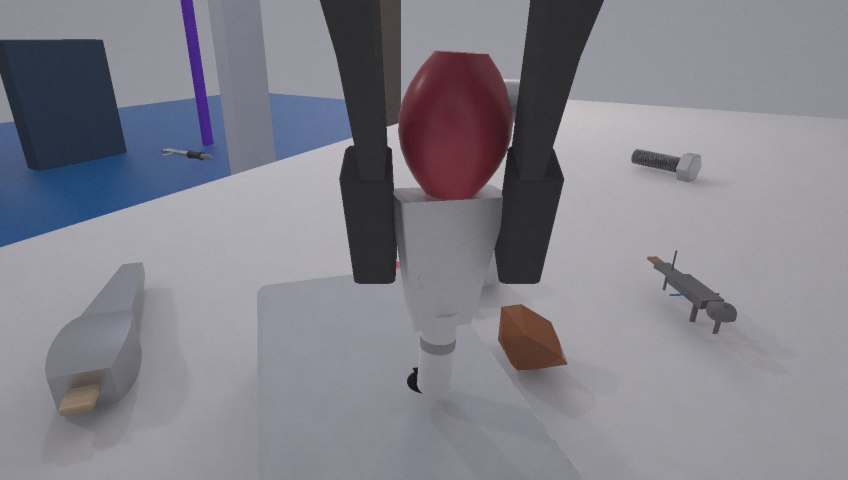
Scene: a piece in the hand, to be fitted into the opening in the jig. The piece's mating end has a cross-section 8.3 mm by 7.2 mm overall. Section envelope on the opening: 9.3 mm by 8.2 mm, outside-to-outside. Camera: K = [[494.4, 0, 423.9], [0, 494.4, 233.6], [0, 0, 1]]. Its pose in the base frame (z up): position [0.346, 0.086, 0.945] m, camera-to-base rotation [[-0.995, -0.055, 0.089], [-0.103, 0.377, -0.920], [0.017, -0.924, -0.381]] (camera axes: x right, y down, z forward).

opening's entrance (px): [425, 381]
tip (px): [434, 385]
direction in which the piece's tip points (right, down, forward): [-0.06, 0.93, 0.37]
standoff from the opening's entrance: 3.5 mm
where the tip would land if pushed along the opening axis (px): [433, 399]
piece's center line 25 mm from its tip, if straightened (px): [437, 279]
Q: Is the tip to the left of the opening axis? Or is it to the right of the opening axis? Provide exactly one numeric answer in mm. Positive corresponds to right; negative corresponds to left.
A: 2.0
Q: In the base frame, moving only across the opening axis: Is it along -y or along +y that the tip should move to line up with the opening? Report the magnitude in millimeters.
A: -y, 5.5 mm
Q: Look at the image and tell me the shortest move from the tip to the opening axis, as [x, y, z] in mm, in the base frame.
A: [2.4, -5.5, 0.0]
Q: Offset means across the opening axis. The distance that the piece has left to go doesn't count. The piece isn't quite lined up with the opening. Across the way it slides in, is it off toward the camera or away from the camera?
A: toward
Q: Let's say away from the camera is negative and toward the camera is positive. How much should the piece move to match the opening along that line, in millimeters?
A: -5.7 mm
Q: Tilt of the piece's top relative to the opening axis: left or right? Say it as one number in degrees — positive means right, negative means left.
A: 2
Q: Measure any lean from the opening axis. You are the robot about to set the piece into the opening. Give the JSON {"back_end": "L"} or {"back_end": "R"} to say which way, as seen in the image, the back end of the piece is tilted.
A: {"back_end": "R"}
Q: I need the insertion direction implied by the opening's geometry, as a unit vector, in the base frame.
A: [0.00, 0.00, -1.00]
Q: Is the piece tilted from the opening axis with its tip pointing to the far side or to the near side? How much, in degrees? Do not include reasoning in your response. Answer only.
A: near side, 1 degree
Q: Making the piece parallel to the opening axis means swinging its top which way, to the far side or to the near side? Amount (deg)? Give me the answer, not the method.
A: near side, 1 degree
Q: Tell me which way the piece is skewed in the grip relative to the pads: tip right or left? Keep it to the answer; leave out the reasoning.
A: left
